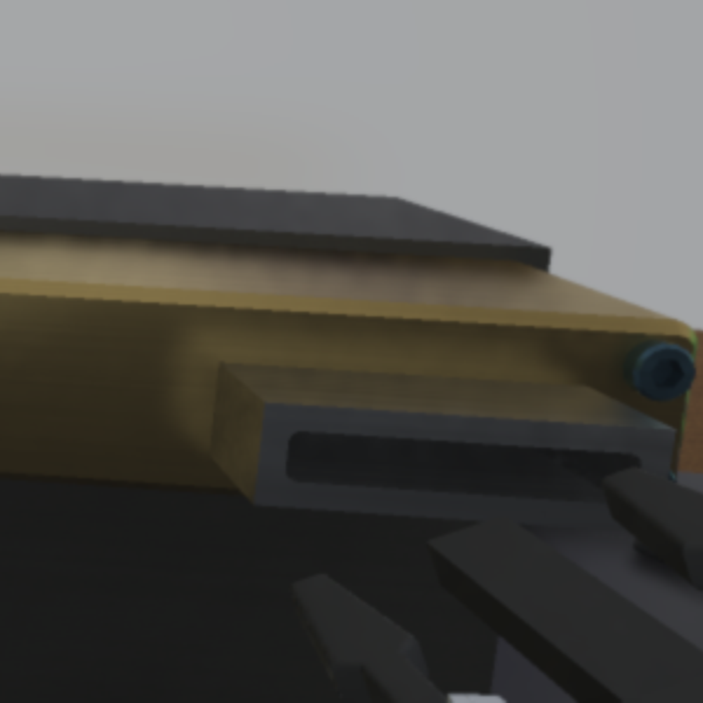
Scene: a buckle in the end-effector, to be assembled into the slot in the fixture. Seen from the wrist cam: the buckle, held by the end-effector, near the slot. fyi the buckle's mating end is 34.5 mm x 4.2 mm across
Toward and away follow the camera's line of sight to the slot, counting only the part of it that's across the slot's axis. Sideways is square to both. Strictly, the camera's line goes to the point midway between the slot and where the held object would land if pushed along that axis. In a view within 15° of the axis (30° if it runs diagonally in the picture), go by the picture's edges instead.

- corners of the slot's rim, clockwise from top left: (289,430), (643,454), (635,505), (284,481)

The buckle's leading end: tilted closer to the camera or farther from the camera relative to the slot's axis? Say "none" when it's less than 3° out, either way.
none
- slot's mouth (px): (461,467)
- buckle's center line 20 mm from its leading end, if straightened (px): (633,682)
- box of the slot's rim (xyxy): [284, 430, 643, 505]
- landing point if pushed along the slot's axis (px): (348,448)

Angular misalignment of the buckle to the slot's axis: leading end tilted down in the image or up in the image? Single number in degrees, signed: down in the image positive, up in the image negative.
1
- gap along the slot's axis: 22.2 mm

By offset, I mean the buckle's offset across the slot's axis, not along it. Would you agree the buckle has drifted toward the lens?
Yes

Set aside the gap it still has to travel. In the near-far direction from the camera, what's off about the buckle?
It's too near the camera.

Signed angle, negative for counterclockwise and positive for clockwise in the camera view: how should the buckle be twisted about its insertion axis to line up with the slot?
24°

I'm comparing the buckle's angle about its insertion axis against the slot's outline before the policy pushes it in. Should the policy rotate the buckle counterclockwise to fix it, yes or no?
No.
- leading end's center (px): (468,547)
